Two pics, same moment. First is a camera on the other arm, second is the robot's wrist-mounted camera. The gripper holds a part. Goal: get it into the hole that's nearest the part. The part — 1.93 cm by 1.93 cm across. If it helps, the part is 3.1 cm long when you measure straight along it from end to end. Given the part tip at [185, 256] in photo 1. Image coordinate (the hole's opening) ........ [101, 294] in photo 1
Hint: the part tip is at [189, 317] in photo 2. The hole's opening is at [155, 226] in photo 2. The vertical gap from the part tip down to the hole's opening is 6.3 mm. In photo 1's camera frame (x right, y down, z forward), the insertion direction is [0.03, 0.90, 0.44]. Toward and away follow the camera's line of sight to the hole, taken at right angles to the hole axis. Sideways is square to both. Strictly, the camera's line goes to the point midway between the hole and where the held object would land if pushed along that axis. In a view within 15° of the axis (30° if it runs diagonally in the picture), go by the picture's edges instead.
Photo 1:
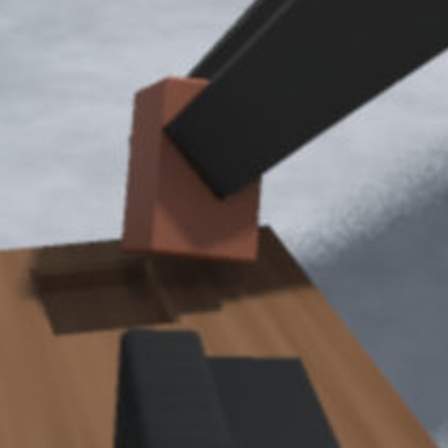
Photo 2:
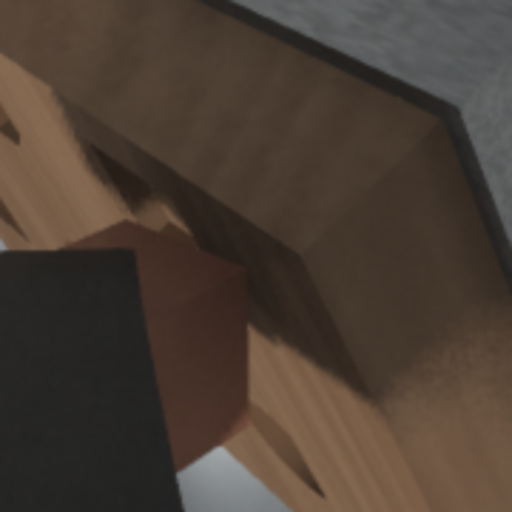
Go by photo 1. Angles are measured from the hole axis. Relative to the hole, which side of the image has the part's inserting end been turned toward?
Left
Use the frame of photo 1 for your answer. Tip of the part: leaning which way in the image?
Left
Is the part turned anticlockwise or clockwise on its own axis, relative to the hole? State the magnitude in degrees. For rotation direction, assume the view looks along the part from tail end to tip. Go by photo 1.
Anticlockwise, 1°
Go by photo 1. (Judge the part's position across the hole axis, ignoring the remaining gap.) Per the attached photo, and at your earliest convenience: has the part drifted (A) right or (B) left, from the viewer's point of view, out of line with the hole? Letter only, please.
A
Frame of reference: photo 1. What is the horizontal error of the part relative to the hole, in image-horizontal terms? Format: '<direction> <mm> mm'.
right 15.2 mm
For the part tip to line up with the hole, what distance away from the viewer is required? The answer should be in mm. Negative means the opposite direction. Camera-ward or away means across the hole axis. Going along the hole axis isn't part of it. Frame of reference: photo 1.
-4.1
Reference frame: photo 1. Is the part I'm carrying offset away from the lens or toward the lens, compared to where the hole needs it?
It's offset away from the lens.
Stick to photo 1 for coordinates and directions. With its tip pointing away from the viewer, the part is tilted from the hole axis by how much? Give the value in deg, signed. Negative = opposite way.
-31
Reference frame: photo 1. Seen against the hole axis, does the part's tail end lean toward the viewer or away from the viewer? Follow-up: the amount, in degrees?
Away, 31°
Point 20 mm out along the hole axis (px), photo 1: [102, 198]
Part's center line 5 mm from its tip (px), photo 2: [158, 334]
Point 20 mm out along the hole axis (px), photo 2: [33, 335]
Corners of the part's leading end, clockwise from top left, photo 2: [133, 223], [246, 270], [249, 417], [138, 360]
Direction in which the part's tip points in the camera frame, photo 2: [0.69, -0.18, 0.70]
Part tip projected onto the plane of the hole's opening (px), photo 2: [228, 281]
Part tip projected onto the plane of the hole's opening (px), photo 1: [184, 286]
